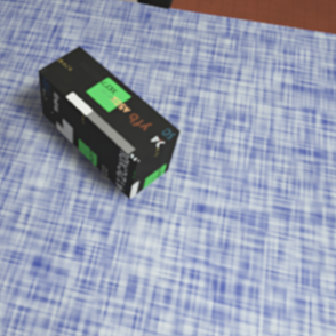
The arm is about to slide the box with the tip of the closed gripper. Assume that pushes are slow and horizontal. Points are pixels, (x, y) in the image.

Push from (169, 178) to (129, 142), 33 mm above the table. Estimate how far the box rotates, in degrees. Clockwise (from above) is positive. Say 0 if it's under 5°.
0
